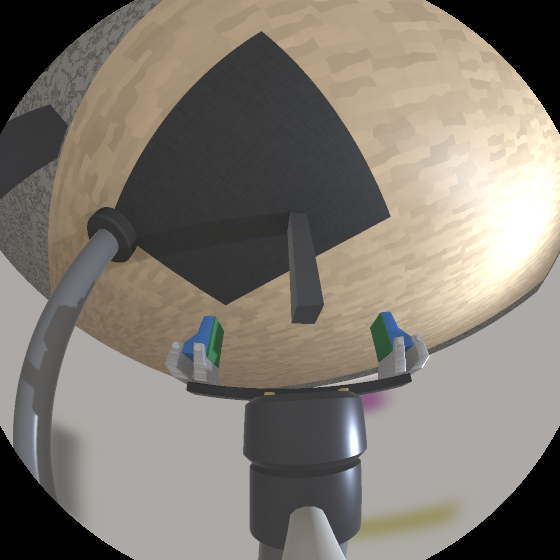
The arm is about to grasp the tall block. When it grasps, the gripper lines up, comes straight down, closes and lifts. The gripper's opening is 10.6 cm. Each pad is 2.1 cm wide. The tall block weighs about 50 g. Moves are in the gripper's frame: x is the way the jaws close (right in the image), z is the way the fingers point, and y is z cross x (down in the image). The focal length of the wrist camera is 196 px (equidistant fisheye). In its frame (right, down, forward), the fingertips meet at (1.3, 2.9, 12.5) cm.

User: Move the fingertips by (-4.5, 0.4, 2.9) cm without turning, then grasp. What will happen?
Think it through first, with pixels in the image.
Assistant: Open fingertips: (179, 293) and (308, 292)
Their height above the table: 10.1 cm
Way in: a finger hits the tall block at (309, 320).
Answer: A finger hits the tall block on the way in.

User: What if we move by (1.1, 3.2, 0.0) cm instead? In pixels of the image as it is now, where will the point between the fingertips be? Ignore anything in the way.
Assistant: (310, 343)

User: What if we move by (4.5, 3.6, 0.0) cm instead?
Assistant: (350, 342)
